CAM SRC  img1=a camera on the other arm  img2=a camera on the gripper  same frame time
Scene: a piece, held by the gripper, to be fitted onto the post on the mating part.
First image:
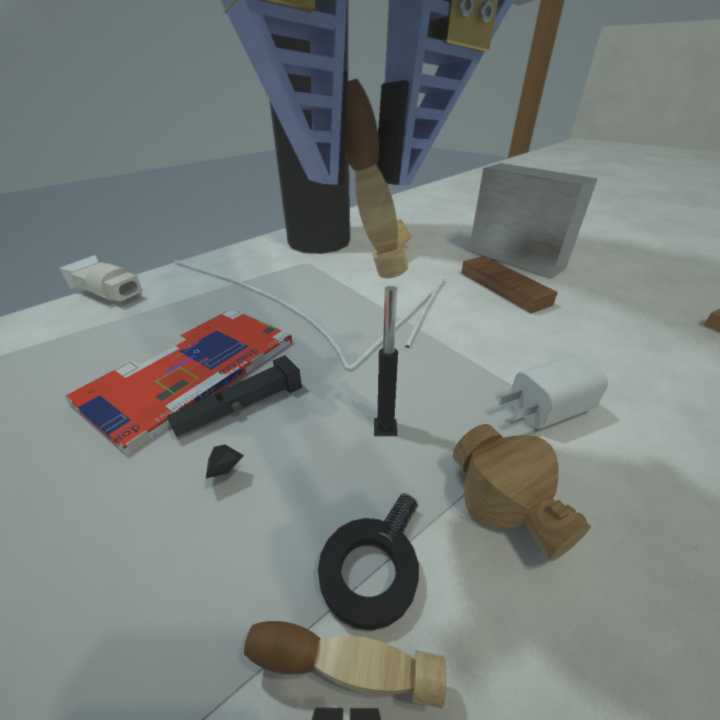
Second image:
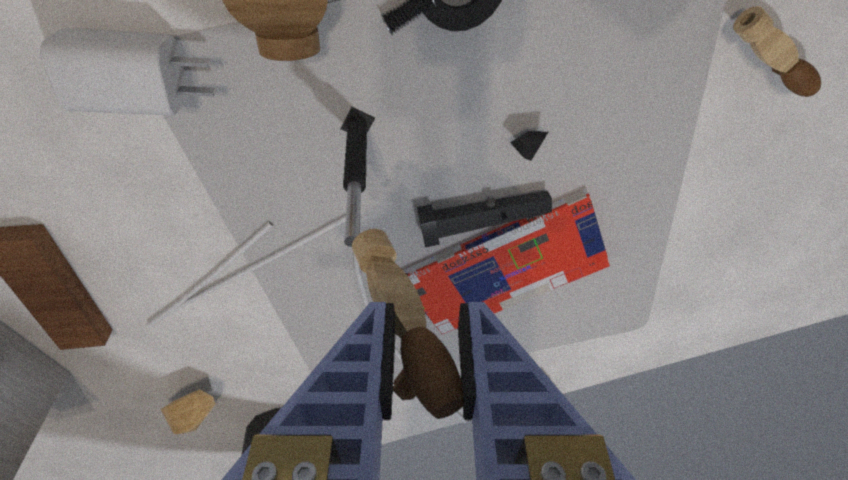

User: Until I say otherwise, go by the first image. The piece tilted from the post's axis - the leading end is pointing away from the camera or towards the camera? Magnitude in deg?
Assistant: away, 10°
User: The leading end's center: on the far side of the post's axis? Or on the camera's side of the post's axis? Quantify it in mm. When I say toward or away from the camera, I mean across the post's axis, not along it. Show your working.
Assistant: The first image: leading end at [393, 270], post at [391, 288]
The second image: leading end at [369, 242], post at [351, 241]
Let g be the gap along the axis, d the offset away from the first image's camera, and s the offset to the right in the first image
s ≈ 0.6 mm
In the first image it looks 7.2 mm out along the axis: 0.93 g + 0.36 d = 7.2
In the second image it looks 6.0 mm across the axis (right is positive): -0.44 d - 0.9 s = 6.0
Solving: g = 13.5 mm, d = -14.9 mm
=> camera's side, 14.9 mm
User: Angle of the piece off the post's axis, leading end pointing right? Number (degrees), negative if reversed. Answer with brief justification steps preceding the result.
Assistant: Leading end at [393, 270]
50 mm back along its center line: [357, 135]
If it were straight, that would be at [399, 125]
The difference has a component of 40.6 px left
At about 3.03 px/mm, that's 40.6 / 3.03 = 13.4 mm
Its rear end leans asin(13.4 / 50) = 16° that way, so its leading end points right
=> 16
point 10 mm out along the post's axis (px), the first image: [391, 266]
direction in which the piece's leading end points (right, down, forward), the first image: [0.29, 0.72, 0.63]
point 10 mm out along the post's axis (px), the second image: [351, 261]
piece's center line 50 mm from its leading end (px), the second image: [427, 363]
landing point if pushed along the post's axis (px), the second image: [369, 215]
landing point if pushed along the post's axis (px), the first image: [392, 301]
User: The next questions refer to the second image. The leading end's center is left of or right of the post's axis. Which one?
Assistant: right
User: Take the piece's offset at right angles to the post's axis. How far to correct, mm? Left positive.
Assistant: 6.3 mm
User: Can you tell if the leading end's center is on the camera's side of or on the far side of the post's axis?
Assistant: camera's side
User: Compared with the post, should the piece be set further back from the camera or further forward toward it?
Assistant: Further back
